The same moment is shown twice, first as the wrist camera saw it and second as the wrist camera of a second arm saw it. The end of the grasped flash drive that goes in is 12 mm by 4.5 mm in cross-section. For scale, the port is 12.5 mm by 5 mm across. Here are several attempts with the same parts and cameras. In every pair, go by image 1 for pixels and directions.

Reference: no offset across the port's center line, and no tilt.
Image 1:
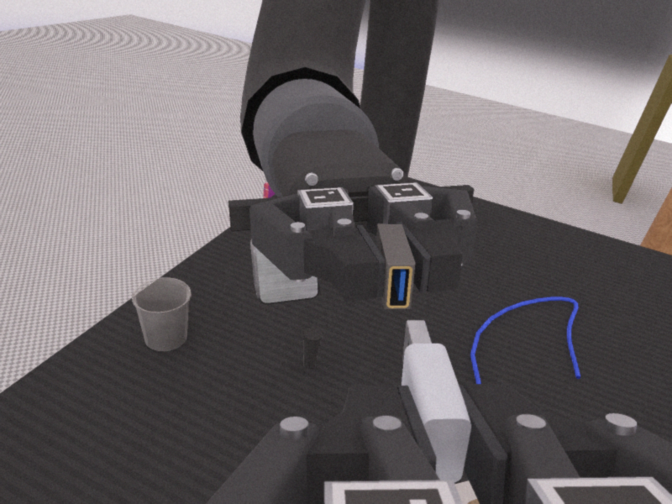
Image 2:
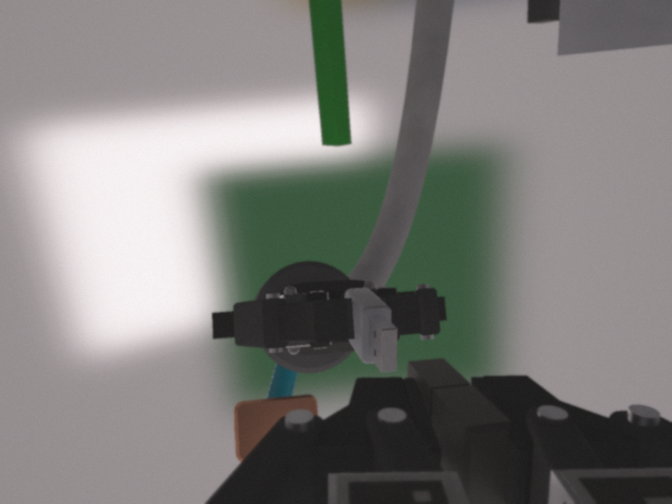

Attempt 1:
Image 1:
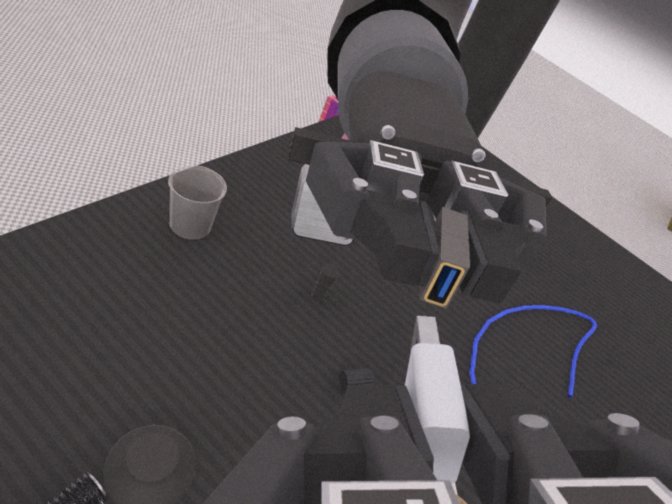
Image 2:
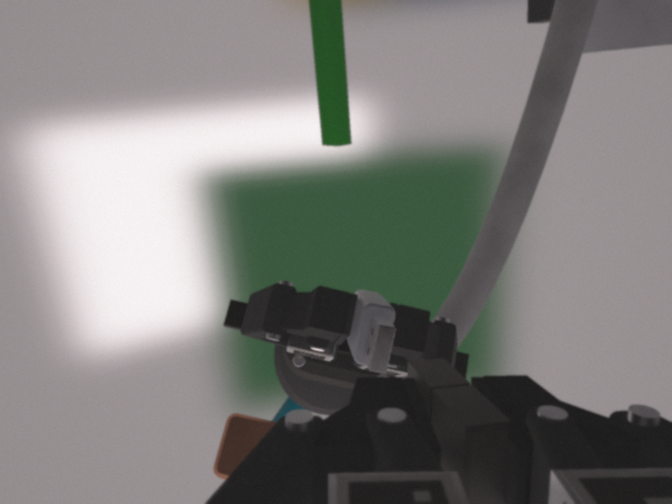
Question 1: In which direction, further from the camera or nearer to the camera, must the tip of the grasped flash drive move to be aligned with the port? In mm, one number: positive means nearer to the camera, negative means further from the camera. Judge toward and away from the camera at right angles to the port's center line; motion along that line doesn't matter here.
+1.8
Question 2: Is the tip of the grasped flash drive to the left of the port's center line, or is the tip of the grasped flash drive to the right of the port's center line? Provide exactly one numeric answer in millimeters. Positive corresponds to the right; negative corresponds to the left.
-4.8
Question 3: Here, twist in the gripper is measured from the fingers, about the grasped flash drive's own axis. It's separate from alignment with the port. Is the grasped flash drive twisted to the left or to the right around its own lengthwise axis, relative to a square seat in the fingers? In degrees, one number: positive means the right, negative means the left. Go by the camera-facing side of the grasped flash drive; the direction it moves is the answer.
+2
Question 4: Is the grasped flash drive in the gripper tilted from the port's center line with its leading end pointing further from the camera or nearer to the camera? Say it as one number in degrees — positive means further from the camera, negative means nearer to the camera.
+2

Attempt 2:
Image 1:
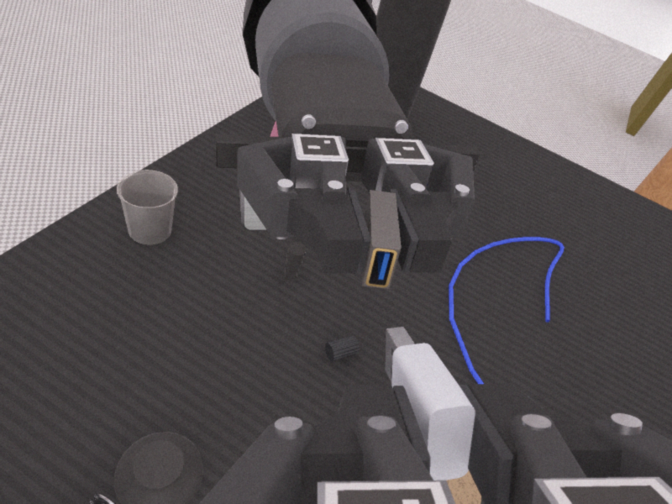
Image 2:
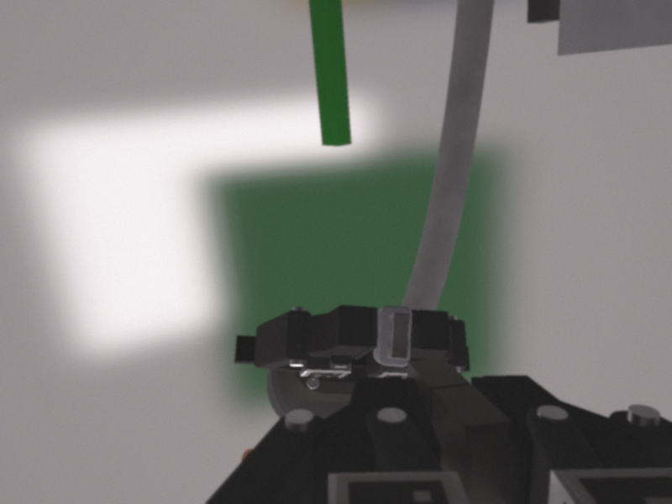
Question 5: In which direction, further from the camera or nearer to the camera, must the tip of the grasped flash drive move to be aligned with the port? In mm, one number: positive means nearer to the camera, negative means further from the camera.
+4.4
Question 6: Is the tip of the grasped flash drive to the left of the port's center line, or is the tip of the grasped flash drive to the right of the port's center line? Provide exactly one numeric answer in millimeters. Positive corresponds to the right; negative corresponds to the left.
+2.2
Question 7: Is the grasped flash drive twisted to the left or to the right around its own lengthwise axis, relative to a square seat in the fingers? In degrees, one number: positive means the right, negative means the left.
-1
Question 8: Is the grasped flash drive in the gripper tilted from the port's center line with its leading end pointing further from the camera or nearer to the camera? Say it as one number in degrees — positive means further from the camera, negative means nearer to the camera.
+17
